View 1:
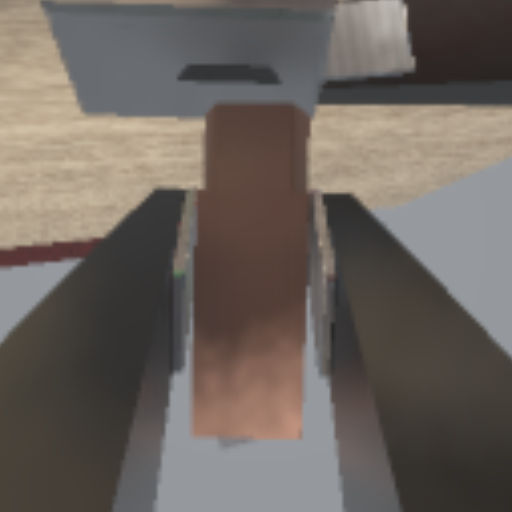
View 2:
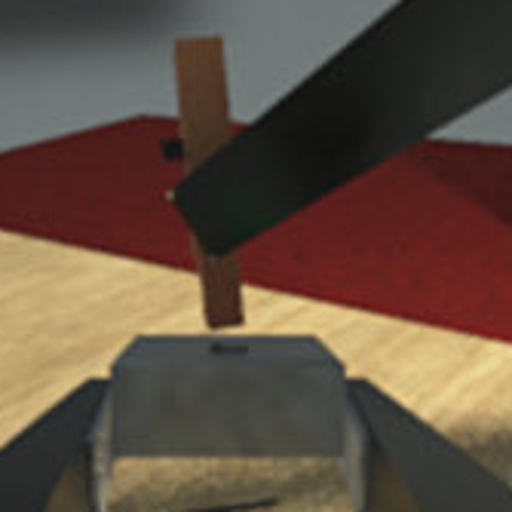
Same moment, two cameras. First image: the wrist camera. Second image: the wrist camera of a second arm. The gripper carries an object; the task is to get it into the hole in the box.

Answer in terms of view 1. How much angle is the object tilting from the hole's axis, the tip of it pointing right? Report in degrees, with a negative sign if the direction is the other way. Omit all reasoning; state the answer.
0
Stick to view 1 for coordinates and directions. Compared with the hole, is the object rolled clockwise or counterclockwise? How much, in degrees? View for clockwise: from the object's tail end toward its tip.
Counterclockwise, 4°
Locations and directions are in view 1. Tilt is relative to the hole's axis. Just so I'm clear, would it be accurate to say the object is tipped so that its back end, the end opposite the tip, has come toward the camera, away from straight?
No
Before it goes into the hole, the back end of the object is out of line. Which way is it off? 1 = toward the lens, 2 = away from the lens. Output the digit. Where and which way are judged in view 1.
2
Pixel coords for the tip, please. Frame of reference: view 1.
(256, 108)
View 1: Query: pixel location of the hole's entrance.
(229, 73)
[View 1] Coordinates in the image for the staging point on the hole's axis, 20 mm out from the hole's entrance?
(224, 198)
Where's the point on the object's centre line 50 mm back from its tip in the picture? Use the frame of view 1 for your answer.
(247, 436)
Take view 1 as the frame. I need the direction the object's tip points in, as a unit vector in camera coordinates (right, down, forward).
[0.03, -0.99, 0.14]
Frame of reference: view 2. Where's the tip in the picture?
(224, 325)
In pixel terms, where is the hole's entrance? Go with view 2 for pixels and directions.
(228, 349)
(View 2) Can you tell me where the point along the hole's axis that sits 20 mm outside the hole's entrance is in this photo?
(229, 246)
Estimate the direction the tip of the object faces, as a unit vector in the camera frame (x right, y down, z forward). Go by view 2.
[0.10, 0.97, 0.20]
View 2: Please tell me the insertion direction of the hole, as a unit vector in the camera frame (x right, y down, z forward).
[0.00, 0.98, 0.20]
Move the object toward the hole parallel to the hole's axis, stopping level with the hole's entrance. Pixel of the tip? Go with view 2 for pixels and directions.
(224, 351)
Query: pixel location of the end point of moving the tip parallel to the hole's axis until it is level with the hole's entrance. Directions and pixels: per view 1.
(257, 77)
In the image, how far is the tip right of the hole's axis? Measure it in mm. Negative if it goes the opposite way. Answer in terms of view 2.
-1
